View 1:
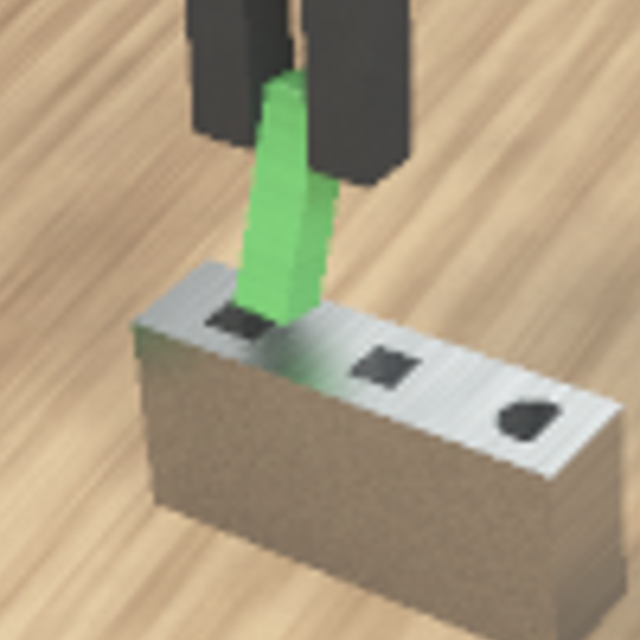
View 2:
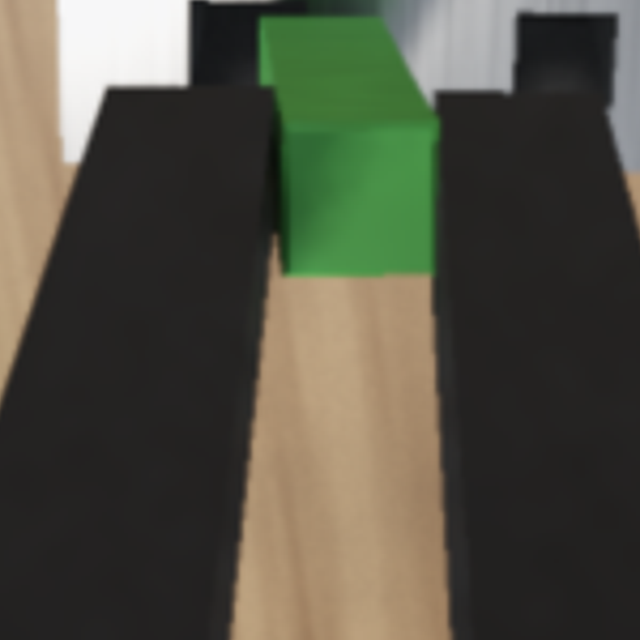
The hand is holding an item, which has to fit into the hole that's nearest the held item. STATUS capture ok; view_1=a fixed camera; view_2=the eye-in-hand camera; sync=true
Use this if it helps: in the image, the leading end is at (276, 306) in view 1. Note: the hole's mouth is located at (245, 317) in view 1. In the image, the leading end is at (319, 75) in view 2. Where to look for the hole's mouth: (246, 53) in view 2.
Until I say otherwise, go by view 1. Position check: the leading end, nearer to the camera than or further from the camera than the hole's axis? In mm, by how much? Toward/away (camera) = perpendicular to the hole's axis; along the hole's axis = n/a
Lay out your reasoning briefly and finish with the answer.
View 1: leading end at (276, 306), hole at (245, 317)
View 2: leading end at (319, 75), hole at (246, 53)
Let g be the gap along the axis, d the offset away from view 1's camera, and s the offset to the right in view 1
s ≈ 5.6 mm
In view 1 it looks 1.3 mm out along the axis: 0.82 g + 0.58 d = 1.3
In view 2 it looks 1.0 mm out along the axis: 0.42 g - 0.63 d - 0.66 s = 1.0
Solving: g = 4.7 mm, d = -4.3 mm
Answer: 4.3 mm nearer
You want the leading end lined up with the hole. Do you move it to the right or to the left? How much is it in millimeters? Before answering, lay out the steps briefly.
Leading end at (276, 306), hole at (245, 317)
Gap along the axis ≈ 4.7 mm
Pushed straight in, it lands at (278, 328)
Its miss has a component of 31.1 px to the right
Scale that way ≈ 5.54 px/mm
Offset = 31.1 / 5.54 = 5.6 mm
Answer: 5.6 mm left
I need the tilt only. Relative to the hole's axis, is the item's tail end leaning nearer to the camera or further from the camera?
further
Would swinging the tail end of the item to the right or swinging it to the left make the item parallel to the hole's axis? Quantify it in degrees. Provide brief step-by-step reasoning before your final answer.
Leading end at (276, 306)
30 mm back along its center line: (300, 155)
If it were straight, that would be at (264, 166)
The difference has a component of 37.4 px to the right
At about 5.76 px/mm, that's 37.4 / 5.76 = 6.5 mm
Its tail end leans asin(6.5 / 30) = 13° that way, so its leading end points to the left
Answer: 13 degrees left
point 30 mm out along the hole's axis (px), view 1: (232, 178)
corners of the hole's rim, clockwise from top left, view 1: (201, 323), (239, 292), (290, 310), (252, 342)
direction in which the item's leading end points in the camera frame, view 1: [-0.10, 0.86, 0.50]
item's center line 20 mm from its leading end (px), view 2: (335, 124)
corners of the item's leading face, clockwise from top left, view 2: (266, 21), (374, 21), (372, 128), (265, 129)
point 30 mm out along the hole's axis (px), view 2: (222, 210)
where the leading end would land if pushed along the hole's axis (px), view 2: (321, 54)
